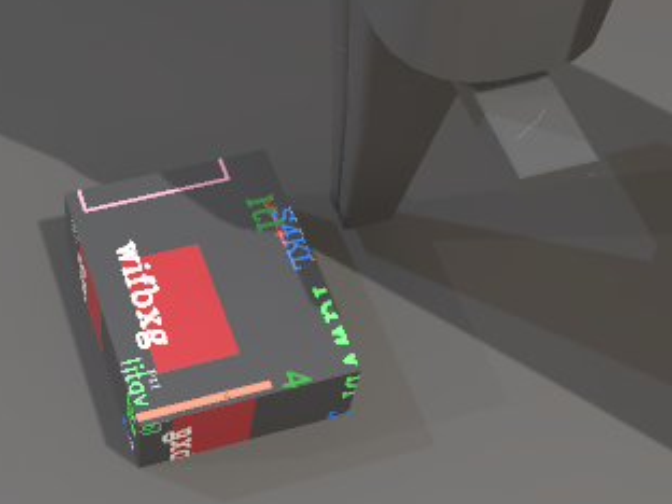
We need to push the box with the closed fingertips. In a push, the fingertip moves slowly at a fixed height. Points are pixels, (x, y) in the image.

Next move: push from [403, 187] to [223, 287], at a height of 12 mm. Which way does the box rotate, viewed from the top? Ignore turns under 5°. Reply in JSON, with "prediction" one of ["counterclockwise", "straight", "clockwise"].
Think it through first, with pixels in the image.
In the image, it goes mostly left.
The center of mass is at [204, 302]. Projected to the push's height, it's at [204, 297].
The push's line passes through the center of mass.
Pushing left, through the center of mass, slides it with almost no turn.
Answer: {"prediction": "straight"}
